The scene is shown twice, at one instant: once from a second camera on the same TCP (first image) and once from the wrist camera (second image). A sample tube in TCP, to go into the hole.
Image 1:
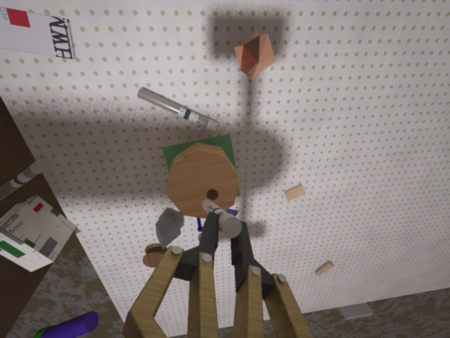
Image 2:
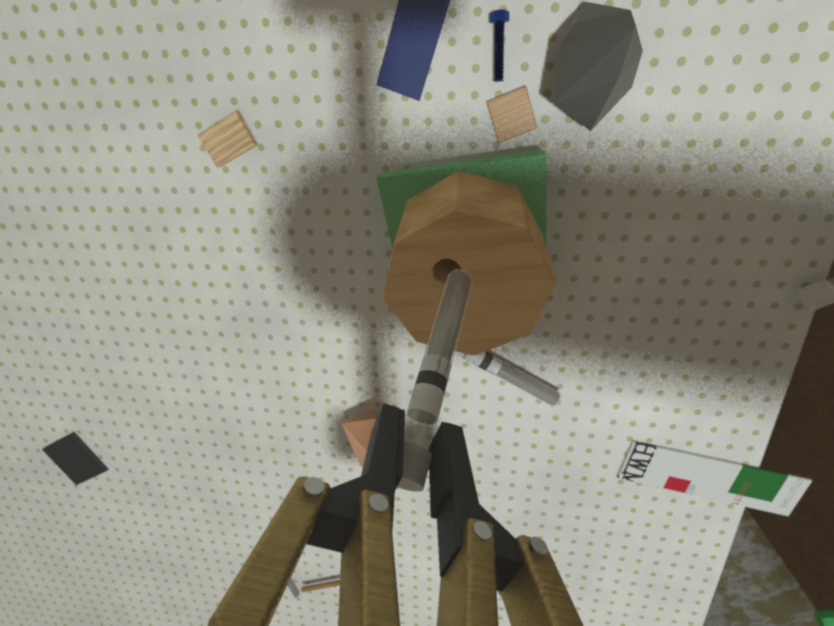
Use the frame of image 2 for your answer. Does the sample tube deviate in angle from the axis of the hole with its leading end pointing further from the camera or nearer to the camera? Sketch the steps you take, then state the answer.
Leading end at (461, 277)
50 mm back along its center line: (431, 381)
If it were straight, that would be at (457, 358)
The difference has a component of 29.9 px further from the camera
At about 2.16 px/mm, that's 29.9 / 2.16 = 13.8 mm
Its rear end leans asin(13.8 / 50) = 16° that way, so its leading end points nearer to the camera
Answer: nearer

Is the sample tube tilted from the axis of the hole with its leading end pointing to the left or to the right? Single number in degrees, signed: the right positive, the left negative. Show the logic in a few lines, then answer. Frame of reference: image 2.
Leading end at (461, 277)
50 mm back along its center line: (431, 381)
If it were straight, that would be at (457, 358)
The difference has a component of 23.7 px to the left
At about 2.98 px/mm, that's 23.7 / 2.98 = 8.0 mm
Its rear end leans asin(8.0 / 50) = 9° that way, so its leading end points to the right
Answer: 9

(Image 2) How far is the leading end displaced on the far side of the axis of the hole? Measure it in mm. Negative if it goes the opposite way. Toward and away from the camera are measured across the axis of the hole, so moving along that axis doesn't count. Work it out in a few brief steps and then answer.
Image 2: leading end at (461, 277), hole at (447, 271)
Image 1: leading end at (206, 204), hole at (212, 195)
Let g be the gap along the axis, d the offset away from image 2's camera, and s the offset to the right in image 2
s ≈ 6.2 mm
In image 2 it looks 1.7 mm out along the axis: 0.52 g + 0.86 d - 0.03 s = 1.7
In image 1 it looks 8.5 mm out along the axis: 0.4 g - 0.91 d - 0.1 s = 8.5
Solving: g = 11.7 mm, d = -4.9 mm
Answer: -4.9

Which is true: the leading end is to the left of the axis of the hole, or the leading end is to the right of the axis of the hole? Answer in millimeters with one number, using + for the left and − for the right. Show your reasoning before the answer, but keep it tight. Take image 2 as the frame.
Leading end at (461, 277), hole at (447, 271)
Gap along the axis ≈ 11.6 mm
Pushed straight in, it lands at (461, 263)
Its miss has a component of 14.1 px to the right
Scale that way ≈ 2.28 px/mm
Offset = 14.1 / 2.28 = 6.2 mm
Answer: -6.2
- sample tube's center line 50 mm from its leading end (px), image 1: (218, 214)
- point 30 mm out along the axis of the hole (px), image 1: (213, 208)
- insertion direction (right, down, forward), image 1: [-0.11, -0.28, 0.95]
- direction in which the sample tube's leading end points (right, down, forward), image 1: [-0.26, 0.00, 0.97]
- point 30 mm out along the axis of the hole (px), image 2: (443, 311)
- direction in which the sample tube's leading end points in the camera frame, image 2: [0.26, -0.77, 0.58]
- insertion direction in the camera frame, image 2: [0.11, -0.59, 0.80]
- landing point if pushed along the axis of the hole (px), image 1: (206, 199)

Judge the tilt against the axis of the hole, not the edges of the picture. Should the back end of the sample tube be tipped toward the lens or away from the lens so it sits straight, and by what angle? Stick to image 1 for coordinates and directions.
Away from the lens, 16°

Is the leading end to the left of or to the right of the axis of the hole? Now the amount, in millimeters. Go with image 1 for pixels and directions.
left, 6.5 mm

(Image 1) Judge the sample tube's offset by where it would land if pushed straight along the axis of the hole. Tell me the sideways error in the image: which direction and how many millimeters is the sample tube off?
Left, 6.5 mm
